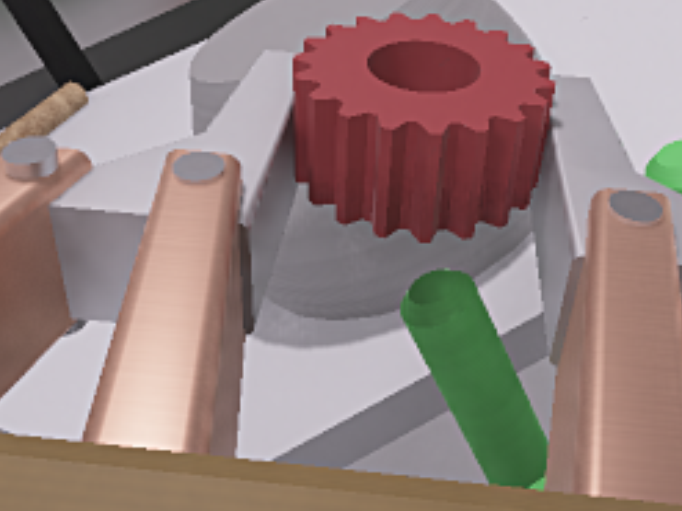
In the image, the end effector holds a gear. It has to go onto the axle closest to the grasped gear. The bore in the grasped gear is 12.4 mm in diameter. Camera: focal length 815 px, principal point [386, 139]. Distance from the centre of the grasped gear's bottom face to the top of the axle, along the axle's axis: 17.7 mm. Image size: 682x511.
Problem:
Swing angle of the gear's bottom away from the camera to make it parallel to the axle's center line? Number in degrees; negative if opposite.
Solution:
-10
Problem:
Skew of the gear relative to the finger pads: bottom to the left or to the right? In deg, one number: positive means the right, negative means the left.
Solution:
0
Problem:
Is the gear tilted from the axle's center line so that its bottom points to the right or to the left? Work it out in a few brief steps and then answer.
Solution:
Bottom at [415, 165]
10 mm back along its center line: [421, 89]
If it were straight, that would be at [381, 93]
The difference has a component of 37.3 px to the right
At about 9.03 px/mm, that's 37.3 / 9.03 = 4.1 mm
Its tail end leans asin(4.1 / 10) = 24° that way, so its bottom points to the left
Answer: Left
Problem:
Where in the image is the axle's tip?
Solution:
[431, 286]
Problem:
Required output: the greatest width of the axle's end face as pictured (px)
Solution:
50 px
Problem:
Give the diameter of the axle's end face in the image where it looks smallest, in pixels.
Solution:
30 px
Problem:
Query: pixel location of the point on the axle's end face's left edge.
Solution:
[408, 297]
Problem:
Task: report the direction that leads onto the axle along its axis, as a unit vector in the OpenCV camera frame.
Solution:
[0.39, 0.82, 0.43]
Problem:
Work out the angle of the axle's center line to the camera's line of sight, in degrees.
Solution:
54 degrees
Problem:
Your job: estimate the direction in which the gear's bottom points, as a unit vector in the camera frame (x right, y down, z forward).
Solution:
[-0.05, 0.85, 0.53]
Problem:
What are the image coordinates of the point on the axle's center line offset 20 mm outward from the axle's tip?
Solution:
[369, 160]
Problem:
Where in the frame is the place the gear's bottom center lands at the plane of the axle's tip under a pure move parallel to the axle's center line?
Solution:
[467, 278]
